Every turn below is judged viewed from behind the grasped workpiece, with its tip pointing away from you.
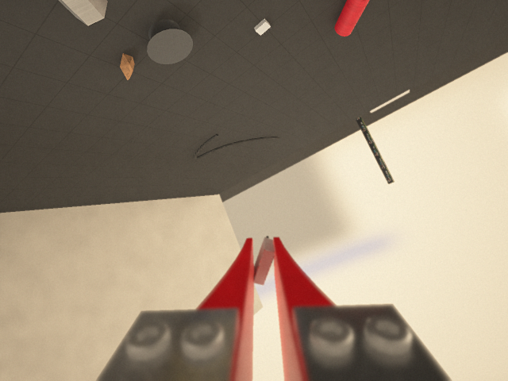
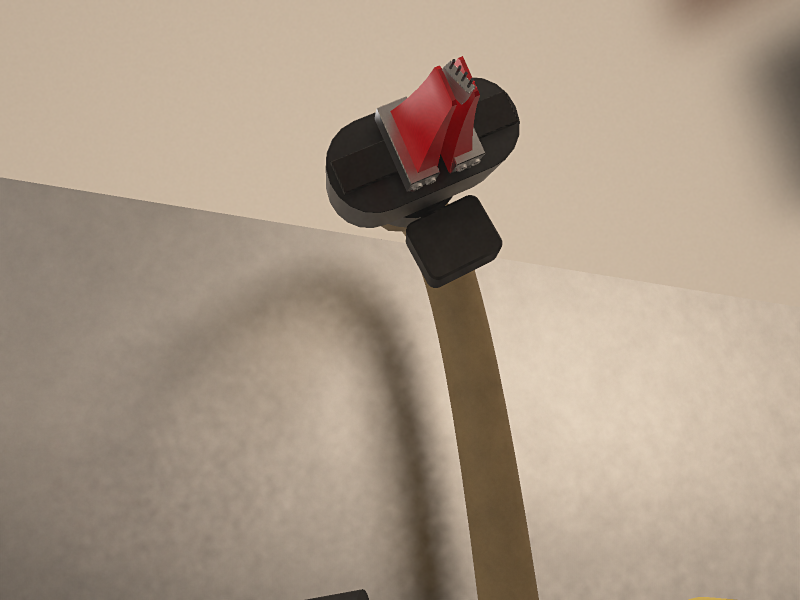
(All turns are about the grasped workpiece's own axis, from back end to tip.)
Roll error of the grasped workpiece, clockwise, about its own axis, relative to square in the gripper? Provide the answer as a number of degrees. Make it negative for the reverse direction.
21
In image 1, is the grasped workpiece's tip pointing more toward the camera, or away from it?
Away
